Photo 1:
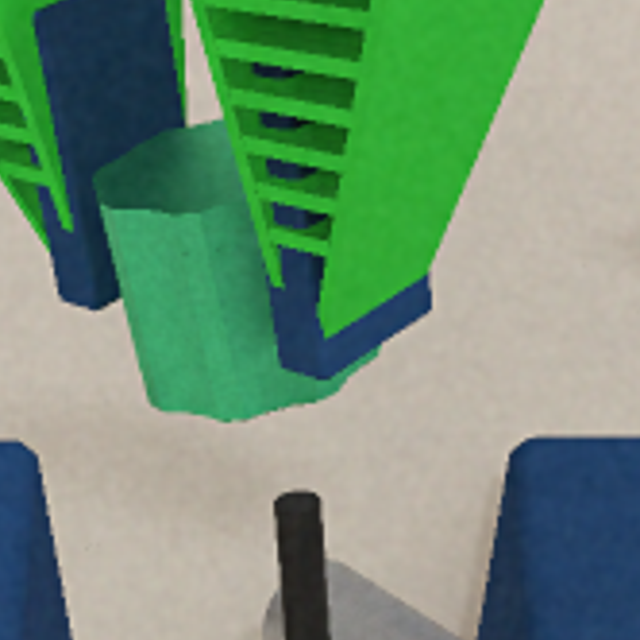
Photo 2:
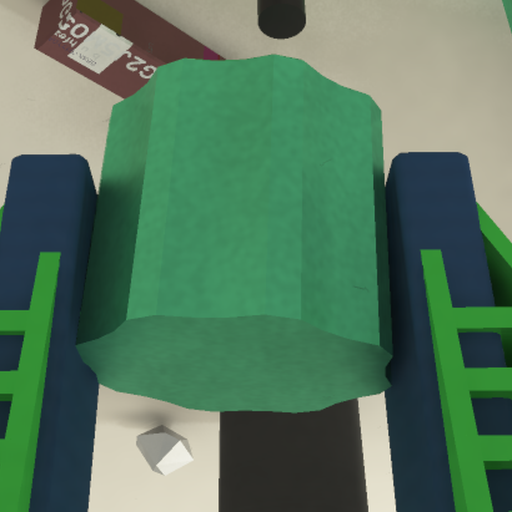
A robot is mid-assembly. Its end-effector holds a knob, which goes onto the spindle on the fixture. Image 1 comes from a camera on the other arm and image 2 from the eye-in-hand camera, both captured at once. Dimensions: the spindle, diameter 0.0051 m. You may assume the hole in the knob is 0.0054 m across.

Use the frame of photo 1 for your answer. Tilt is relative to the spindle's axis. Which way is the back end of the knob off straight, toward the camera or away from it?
Toward the camera, by 2.6°.
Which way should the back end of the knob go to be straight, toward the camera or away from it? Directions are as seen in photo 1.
Away from the camera, by 2.6°.
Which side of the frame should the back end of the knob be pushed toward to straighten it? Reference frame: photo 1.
Right
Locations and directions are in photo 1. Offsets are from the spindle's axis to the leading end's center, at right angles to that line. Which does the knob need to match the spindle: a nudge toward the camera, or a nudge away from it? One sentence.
It needs a nudge toward the camera.
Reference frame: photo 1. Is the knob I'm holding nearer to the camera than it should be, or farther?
It's farther than it should be.
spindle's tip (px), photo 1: (297, 501)
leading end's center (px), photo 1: (260, 361)
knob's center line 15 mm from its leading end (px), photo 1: (232, 229)
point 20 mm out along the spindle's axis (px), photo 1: (284, 327)
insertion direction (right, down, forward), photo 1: [0.07, 0.90, 0.42]
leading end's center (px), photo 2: (247, 134)
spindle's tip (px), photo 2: (281, 21)
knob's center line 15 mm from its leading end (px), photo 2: (240, 283)
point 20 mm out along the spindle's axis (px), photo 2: (289, 173)
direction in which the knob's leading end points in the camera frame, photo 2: [0.05, -0.84, 0.54]
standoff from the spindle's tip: 15.4 mm
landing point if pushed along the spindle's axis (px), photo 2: (246, 22)
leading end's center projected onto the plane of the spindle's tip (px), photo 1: (271, 492)
